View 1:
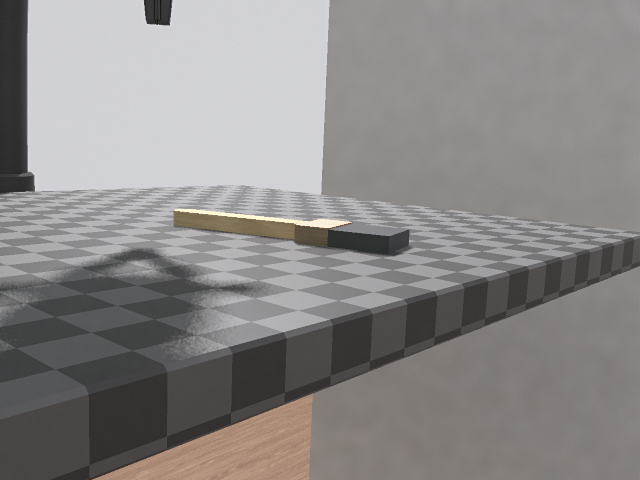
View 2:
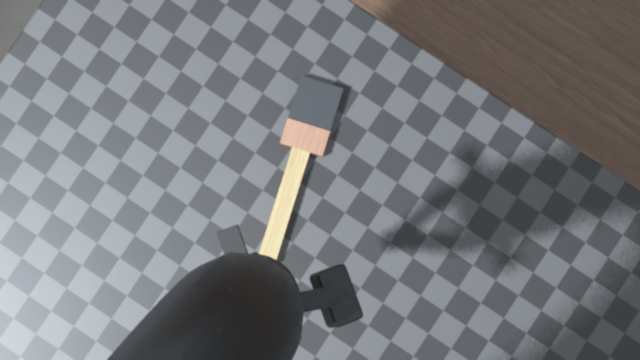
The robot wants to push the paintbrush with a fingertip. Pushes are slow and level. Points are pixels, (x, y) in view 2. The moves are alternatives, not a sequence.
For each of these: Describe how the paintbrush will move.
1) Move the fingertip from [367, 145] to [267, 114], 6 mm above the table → It slides, and turns counterclockwise by about 40° (seen from above).
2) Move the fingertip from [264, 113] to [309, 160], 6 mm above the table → It slides, and turns clockwise by about 15° (seen from above).
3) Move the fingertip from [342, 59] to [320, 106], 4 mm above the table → It slides along with almost no turn.
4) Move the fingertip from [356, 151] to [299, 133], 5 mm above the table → It slides, and turns counterclockwise by about 20° (seen from above).
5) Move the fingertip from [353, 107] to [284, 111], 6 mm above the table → It slides, and turns counterclockwise by about 30° (seen from above).
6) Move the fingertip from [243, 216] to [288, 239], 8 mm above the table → It slides, and turns counterclockwise by about 20° (seen from above).
